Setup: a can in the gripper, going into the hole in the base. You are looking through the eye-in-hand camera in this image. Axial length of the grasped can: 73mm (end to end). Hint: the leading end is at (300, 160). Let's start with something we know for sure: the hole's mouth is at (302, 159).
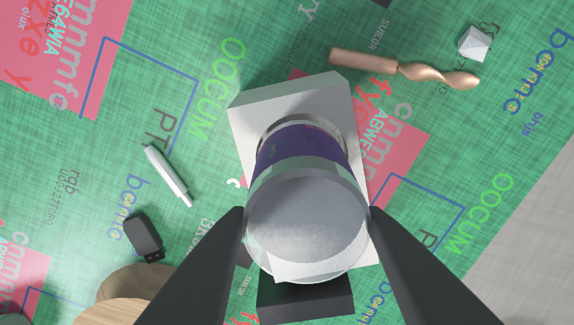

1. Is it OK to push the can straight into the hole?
Yes. It's lined up and straight, so guide it straight in.
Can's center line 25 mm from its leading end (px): (301, 178)
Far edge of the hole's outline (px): (306, 201)
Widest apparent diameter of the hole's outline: 93 px
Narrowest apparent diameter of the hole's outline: 87 px
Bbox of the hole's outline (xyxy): [255, 113, 348, 201]
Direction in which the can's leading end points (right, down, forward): [0.00, -0.34, 0.94]
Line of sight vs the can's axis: 19 degrees
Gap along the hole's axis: 4.2 mm
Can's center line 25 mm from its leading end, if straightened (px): (302, 178)
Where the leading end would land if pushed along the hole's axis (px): (299, 158)
